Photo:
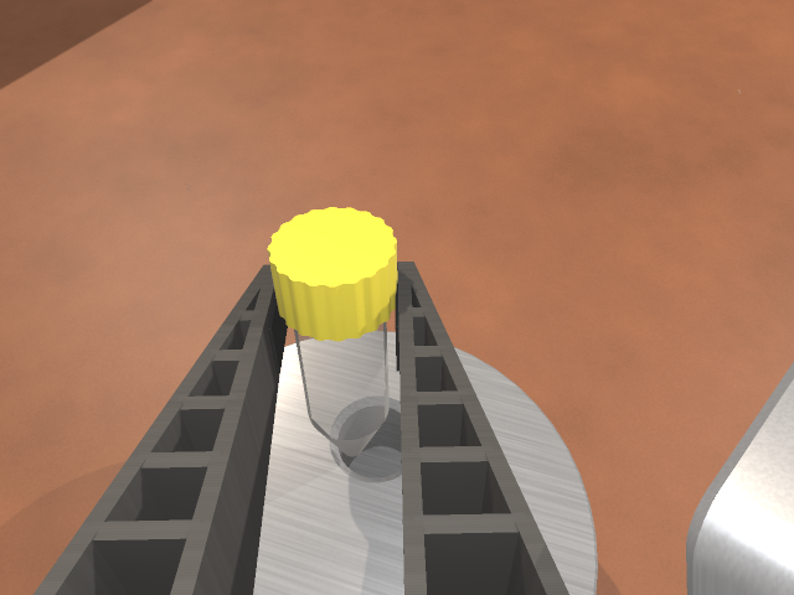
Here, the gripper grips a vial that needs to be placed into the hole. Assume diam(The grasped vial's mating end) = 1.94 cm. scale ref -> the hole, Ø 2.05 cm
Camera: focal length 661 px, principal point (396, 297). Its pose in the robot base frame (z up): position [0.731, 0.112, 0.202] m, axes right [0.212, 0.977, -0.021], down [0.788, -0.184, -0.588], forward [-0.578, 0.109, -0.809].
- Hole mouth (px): (375, 437)
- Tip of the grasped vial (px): (352, 448)
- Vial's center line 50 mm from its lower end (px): (338, 307)
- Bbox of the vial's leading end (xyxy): [343, 440, 362, 456]
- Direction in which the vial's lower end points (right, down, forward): [0.01, 0.73, 0.68]
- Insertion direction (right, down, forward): [0.02, 0.59, 0.81]
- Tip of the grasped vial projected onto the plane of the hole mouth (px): (353, 452)
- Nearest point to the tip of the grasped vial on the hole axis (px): (375, 433)

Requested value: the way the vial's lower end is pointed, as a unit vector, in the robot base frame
[0.19, -0.05, -0.98]

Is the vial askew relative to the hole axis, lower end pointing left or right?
Left

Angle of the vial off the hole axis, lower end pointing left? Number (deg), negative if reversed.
2

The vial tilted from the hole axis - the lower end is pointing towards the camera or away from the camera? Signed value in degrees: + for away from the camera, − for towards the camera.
-11

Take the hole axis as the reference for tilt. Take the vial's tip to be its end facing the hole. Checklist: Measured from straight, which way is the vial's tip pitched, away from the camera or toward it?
The tip is pitched 11° toward the camera.

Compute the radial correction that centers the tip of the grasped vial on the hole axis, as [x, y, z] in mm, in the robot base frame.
[-2.8, 6.4, 0.0]

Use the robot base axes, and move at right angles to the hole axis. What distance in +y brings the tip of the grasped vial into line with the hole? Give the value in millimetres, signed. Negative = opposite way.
6

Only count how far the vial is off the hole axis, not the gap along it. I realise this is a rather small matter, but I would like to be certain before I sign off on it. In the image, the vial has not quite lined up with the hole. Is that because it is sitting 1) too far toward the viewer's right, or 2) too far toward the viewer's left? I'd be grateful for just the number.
2

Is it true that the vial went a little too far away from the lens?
No

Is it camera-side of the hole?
Yes.
